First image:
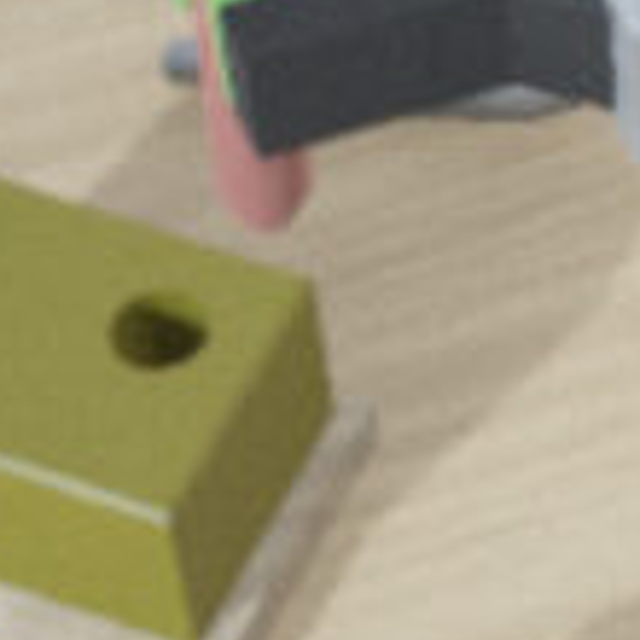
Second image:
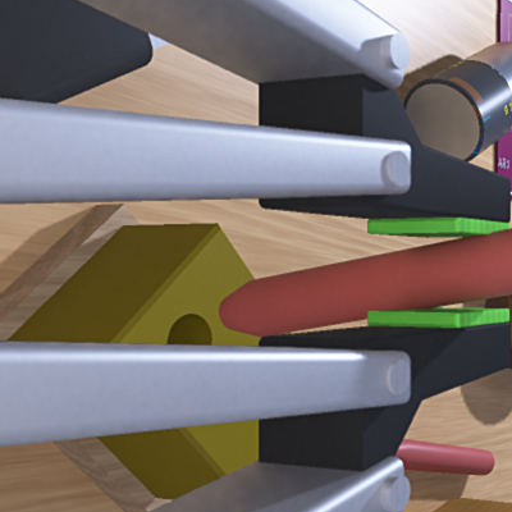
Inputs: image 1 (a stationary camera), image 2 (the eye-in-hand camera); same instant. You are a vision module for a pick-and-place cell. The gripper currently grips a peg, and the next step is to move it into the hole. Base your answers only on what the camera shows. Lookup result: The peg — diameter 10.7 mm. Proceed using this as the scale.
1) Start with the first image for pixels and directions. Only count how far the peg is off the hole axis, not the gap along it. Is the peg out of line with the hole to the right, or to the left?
right
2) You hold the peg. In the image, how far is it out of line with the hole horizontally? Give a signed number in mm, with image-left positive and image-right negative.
-14 mm
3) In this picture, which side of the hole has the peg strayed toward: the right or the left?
It has strayed toward the right.
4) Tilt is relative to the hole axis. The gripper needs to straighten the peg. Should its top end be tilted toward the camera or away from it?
away
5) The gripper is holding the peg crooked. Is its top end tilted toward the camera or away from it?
toward
